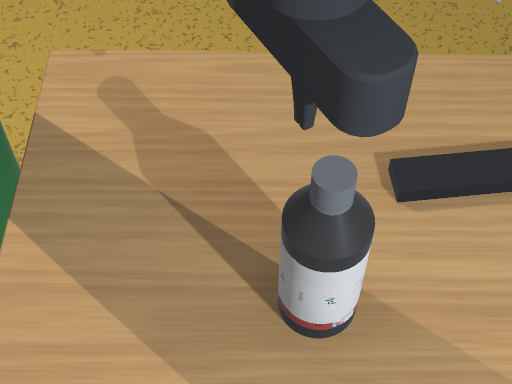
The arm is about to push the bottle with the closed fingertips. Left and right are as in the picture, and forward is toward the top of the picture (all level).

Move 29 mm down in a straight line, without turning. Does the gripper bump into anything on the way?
No.
